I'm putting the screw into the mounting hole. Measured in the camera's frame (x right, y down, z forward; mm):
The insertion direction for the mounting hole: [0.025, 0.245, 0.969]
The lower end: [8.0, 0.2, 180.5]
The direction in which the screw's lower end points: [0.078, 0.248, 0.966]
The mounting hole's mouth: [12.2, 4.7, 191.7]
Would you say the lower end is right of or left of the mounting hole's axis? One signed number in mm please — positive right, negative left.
-3.9
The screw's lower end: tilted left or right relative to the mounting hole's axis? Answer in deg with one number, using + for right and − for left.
3.1
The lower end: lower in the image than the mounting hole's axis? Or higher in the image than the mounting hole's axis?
Higher
